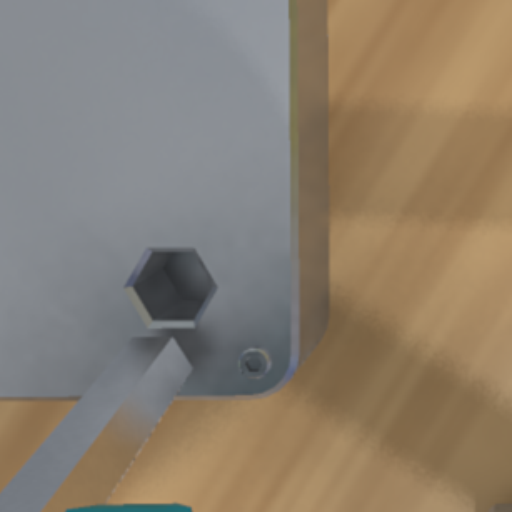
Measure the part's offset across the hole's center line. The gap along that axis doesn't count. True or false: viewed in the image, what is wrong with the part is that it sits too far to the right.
False
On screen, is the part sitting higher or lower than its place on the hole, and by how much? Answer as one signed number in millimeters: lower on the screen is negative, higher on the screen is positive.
-9 mm
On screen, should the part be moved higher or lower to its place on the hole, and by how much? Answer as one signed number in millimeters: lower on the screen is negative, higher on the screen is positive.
+9 mm
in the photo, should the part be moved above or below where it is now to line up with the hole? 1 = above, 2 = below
1
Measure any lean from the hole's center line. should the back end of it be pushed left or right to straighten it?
left
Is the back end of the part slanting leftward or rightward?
It slants rightward.
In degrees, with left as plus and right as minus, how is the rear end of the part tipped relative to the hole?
-4°
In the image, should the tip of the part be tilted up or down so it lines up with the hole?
down
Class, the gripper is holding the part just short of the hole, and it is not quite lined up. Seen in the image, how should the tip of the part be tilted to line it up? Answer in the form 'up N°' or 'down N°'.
down 6°
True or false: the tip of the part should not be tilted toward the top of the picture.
True
